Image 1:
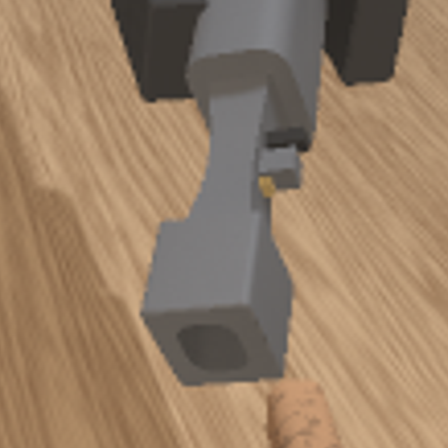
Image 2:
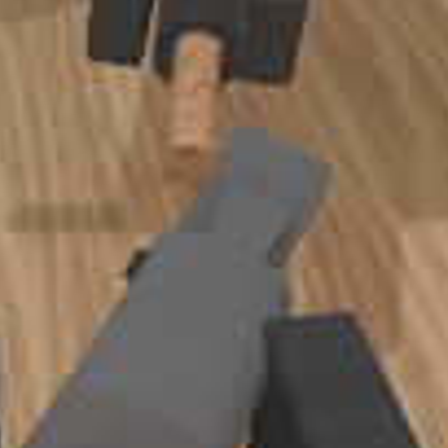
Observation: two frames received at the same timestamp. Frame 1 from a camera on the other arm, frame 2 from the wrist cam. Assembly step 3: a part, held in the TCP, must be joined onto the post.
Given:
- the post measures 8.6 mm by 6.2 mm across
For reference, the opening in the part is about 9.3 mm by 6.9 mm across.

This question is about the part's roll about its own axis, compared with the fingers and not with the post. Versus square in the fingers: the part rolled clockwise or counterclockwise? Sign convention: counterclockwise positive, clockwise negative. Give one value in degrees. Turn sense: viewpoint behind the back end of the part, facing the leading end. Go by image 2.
-25.5
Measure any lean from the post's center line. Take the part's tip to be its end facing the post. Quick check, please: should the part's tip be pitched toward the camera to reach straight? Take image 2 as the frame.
Yes
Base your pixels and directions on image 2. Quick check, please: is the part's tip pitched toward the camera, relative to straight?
No
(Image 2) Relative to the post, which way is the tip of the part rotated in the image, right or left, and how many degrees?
Right, 9.0 degrees
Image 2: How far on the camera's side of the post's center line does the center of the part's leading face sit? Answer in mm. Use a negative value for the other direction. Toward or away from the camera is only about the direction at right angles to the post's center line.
4.1
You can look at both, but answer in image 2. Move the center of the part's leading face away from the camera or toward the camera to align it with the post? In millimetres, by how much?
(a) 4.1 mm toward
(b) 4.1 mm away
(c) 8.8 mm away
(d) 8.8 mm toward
b
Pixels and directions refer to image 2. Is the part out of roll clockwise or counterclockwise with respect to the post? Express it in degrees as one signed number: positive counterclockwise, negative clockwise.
-17.5
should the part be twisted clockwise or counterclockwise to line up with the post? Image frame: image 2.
counterclockwise
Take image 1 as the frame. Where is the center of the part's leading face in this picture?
[212, 348]
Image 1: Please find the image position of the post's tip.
[295, 413]
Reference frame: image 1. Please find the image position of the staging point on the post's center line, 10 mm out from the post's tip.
[283, 371]
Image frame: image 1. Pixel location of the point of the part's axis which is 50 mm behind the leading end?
[258, 56]
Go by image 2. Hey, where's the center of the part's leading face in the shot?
[257, 193]
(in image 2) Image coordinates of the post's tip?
[188, 167]
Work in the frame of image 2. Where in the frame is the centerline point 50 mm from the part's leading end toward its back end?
[165, 378]
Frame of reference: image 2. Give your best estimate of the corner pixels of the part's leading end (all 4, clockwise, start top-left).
[240, 118], [333, 165], [273, 265], [182, 218]
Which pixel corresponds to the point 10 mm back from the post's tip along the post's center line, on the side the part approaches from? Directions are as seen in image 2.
[182, 227]
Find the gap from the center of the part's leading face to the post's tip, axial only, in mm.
7.5 mm
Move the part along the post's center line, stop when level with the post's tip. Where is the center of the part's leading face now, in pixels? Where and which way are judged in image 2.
[258, 148]
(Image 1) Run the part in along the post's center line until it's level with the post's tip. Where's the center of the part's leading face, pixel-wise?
[218, 379]
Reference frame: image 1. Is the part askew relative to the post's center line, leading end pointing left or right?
Left
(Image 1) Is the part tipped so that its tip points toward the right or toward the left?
Its tip points toward the left.
